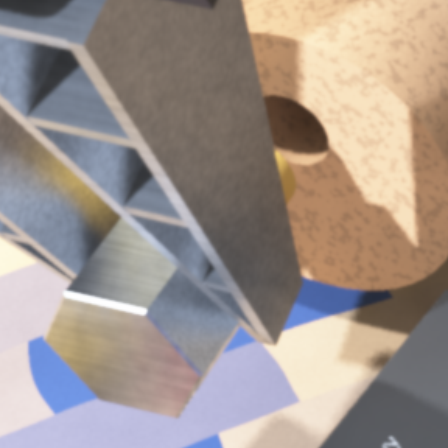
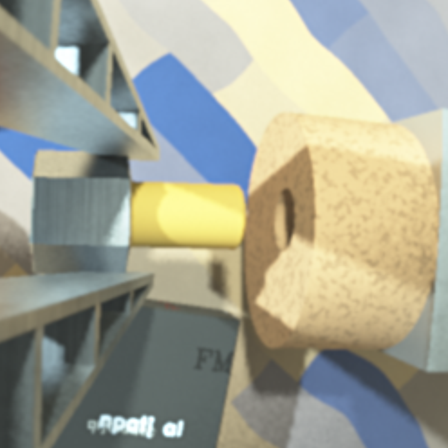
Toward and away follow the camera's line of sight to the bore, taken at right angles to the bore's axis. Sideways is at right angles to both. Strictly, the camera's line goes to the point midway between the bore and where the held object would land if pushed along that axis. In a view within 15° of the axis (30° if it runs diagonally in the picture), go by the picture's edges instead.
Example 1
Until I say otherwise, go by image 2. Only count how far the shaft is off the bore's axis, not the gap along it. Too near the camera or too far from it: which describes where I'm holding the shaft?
Too near the camera.
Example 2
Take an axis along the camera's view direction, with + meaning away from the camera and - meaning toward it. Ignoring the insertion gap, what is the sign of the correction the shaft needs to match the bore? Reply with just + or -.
+
